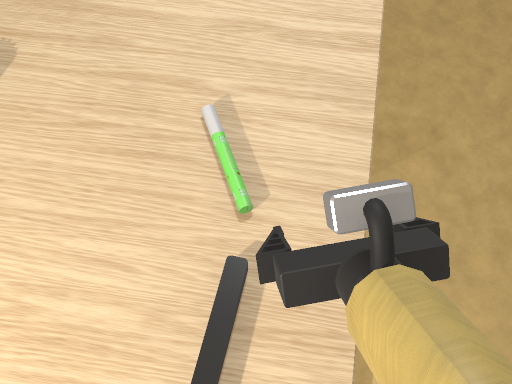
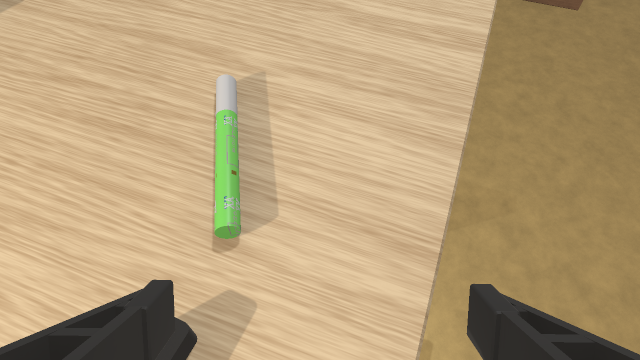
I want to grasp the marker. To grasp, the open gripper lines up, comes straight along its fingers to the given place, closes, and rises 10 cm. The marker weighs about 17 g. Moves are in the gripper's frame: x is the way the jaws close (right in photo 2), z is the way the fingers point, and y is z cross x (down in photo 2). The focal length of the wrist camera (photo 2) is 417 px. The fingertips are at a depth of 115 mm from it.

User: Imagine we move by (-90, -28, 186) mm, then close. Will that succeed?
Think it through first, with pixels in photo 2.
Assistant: Open fingertips: (139, 149) and (252, 150)
Their height above the table: 9 mm
Way in: clear.
The fingers overlap it by 17 mm from their tips.
Width at the pads: 16 mm
Once gripped, the pads press on it about 10° from head-on.
Weight: about 17 g
Center of mass: (226, 146)
The pads can hold that.
Answer: Yes
